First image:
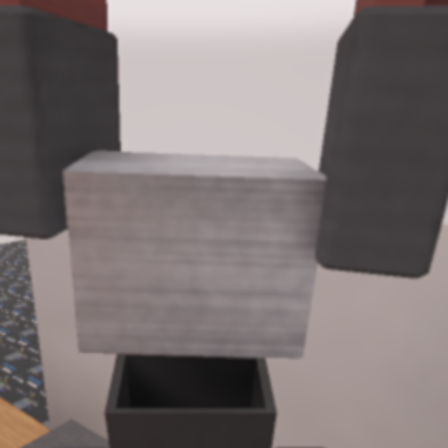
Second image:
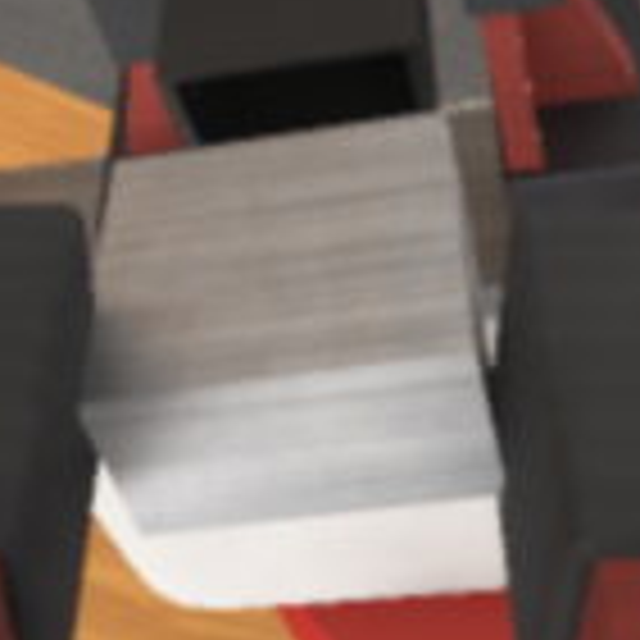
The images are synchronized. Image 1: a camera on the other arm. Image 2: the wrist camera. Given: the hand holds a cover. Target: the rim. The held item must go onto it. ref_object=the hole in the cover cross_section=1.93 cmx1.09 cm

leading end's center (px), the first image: (190,325)
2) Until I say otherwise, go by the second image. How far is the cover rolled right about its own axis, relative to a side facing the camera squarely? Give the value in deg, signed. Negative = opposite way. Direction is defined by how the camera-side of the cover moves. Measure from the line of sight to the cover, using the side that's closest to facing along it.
-12.8
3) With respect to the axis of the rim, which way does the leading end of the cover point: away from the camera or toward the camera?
away
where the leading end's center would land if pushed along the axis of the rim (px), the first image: (190,378)
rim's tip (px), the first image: (190,379)
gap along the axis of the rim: 7.8 mm
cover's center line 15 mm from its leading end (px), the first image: (195,185)
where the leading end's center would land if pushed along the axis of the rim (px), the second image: (299,105)
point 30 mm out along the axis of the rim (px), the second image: (296,581)
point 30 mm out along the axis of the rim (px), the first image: (190,105)
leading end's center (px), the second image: (298,202)
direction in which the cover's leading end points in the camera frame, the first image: [-0.03, 0.91, 0.42]
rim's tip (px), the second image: (300,106)
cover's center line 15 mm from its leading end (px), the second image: (297,416)
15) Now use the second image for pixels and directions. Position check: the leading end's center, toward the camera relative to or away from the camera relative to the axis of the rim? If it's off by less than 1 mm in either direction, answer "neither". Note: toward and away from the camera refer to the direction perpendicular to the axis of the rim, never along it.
neither
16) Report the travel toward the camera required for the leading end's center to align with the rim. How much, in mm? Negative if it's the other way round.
-0.2
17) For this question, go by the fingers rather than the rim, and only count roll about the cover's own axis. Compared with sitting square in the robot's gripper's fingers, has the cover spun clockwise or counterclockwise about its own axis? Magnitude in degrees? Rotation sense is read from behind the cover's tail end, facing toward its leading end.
counterclockwise, 12.8 degrees
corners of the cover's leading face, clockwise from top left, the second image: (115,158), (444,107), (473,245), (169,287)
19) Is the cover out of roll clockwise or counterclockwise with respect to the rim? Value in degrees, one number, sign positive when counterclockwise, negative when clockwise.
0.0
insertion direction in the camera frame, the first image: [0.00, 0.84, 0.55]
